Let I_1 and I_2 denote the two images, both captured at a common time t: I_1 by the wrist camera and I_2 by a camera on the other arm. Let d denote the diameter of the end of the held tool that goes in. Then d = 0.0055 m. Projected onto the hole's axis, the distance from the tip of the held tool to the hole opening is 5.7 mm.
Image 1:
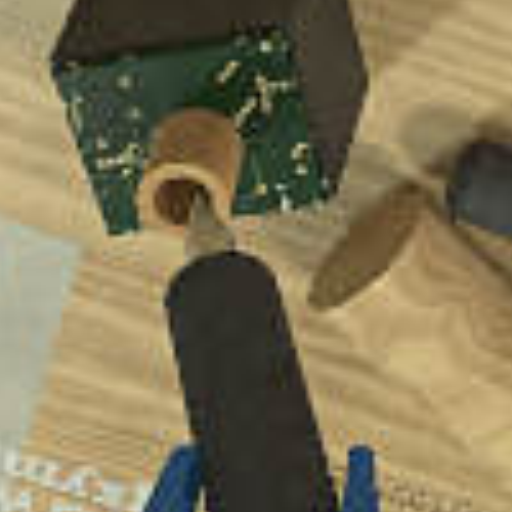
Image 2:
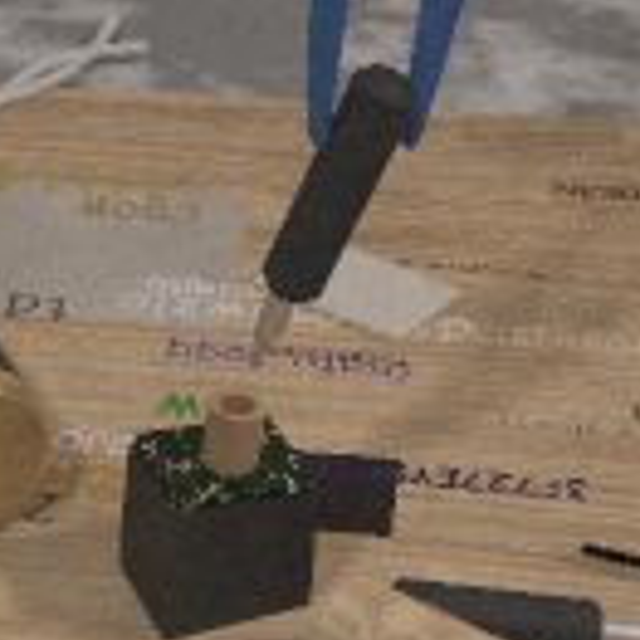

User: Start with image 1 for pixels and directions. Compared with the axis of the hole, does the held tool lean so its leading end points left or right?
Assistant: left
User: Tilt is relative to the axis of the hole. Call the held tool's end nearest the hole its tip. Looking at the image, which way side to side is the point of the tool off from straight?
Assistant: Left
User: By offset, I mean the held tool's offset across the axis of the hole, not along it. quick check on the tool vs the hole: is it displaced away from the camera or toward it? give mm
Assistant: toward the camera, 5.1 mm
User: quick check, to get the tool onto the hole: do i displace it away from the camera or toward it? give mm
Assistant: away from the camera, 5.1 mm
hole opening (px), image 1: [183, 202]
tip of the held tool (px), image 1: [197, 197]
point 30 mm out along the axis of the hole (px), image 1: [137, 369]
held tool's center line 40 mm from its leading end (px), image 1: [257, 444]
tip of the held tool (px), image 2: [251, 364]
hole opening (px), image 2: [237, 404]
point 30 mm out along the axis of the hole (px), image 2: [259, 252]
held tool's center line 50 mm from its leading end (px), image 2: [374, 111]
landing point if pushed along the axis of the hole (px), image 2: [247, 391]
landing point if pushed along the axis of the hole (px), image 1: [205, 170]
